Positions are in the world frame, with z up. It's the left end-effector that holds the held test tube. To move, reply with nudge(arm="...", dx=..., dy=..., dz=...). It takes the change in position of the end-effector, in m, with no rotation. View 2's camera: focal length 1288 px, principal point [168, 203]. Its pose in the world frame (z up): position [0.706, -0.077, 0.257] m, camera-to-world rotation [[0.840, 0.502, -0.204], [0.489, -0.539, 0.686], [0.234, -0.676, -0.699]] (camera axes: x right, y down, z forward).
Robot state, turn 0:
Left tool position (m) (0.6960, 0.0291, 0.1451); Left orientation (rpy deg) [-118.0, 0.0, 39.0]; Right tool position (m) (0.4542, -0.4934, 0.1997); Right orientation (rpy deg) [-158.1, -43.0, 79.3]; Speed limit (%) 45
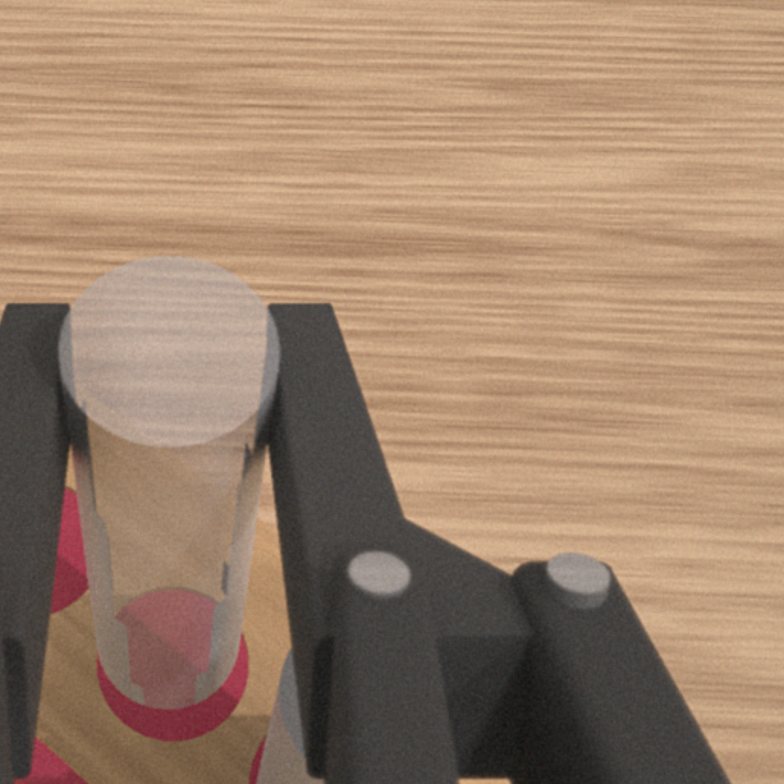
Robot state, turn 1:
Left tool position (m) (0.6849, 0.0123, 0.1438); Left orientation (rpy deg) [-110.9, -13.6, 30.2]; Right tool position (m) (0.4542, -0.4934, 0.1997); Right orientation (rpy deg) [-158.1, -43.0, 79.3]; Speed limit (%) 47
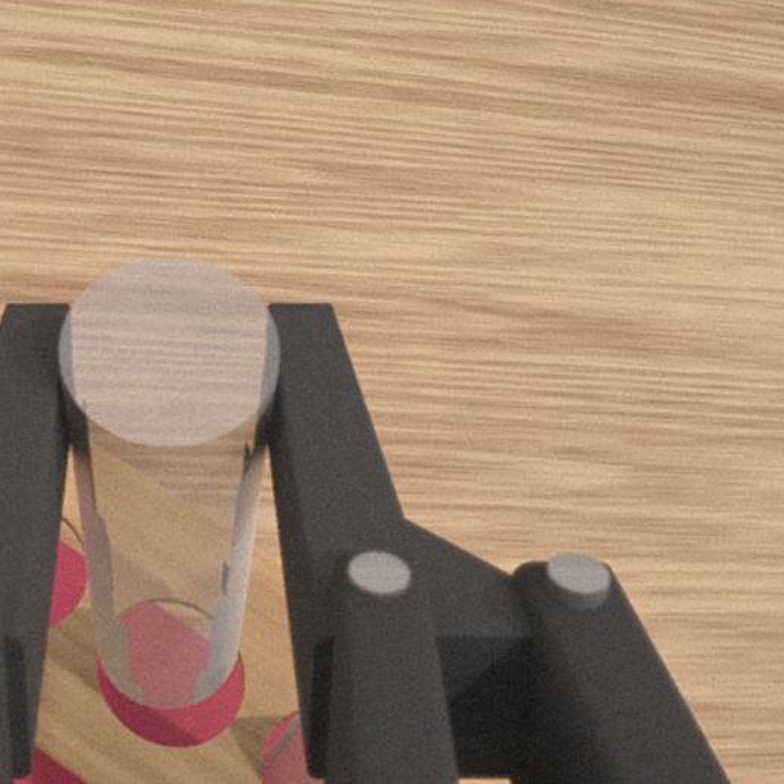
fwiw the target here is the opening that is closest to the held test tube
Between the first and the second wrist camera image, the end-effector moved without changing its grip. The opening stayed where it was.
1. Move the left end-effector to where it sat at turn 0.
nudge(arm="left", dx=0.0111, dy=0.0168, dz=0.0013)
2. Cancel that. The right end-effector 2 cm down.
nudge(arm="right", dx=0.0000, dy=0.0000, dz=-0.0200)
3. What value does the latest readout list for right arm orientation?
[-158.1, -43.0, 79.3]
